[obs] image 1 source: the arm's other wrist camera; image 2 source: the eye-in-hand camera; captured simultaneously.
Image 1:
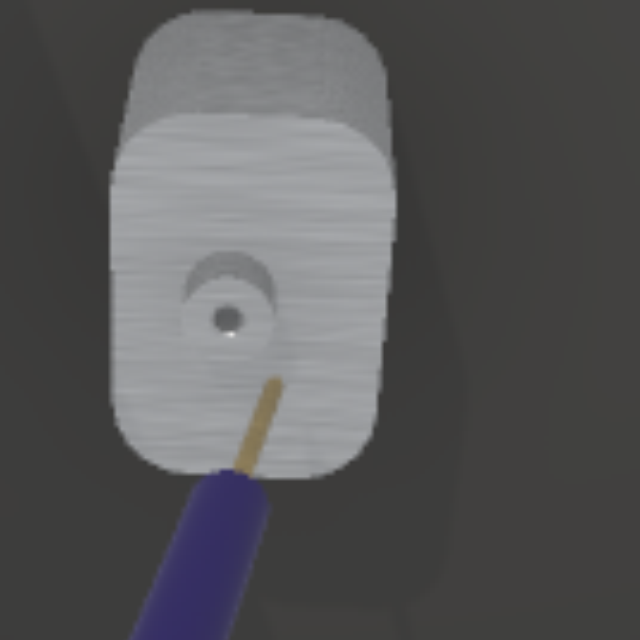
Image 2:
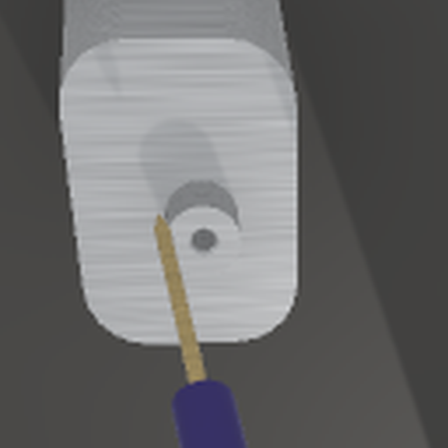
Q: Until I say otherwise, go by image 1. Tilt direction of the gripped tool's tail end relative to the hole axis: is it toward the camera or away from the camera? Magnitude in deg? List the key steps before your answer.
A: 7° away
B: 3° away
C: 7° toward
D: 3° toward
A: Leading end at (277, 376)
50 mm back along its center line: (211, 555)
If it were straight, that would be at (269, 617)
The difference has a component of 53.2 px toward the camera
At about 8.29 px/mm, that's 53.2 / 8.29 = 6.4 mm
Its tail end leans asin(6.4 / 50) = 7° that way, so its leading end points away from the camera
=> C
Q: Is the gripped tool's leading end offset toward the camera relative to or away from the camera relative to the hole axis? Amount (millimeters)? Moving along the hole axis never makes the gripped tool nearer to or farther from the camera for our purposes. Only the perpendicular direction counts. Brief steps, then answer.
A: Image 1: leading end at (277, 376), hole at (227, 321)
Image 2: leading end at (158, 214), hole at (203, 241)
Let g be the gap along the axis, d the offset away from image 1's camera, and s the offset to the right in image 1
s ≈ 6.4 mm
In image 1 it looks 6.0 mm out along the axis: 0.45 g + 0.89 d - 0.03 s = 6.0
In image 2 it looks -3.9 mm out along the axis: 0.5 g - 0.86 d - 0.03 s = -3.9
Solving: g = 2.4 mm, d = 5.7 mm
=> Away, 5.7 mm
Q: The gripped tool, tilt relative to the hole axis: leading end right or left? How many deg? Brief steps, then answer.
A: Leading end at (277, 376)
50 mm back along its center line: (211, 555)
If it were straight, that would be at (269, 617)
The difference has a component of 62.1 px left
At about 10.07 px/mm, that's 62.1 / 10.07 = 6.2 mm
Its tail end leans asin(6.2 / 50) = 7° that way, so its leading end points right
=> Right, 7°
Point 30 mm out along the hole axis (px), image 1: (217, 449)
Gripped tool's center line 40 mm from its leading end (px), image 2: (205, 413)
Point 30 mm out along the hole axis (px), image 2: (212, 362)
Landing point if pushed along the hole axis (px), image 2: (158, 205)
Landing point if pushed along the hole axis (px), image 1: (278, 367)
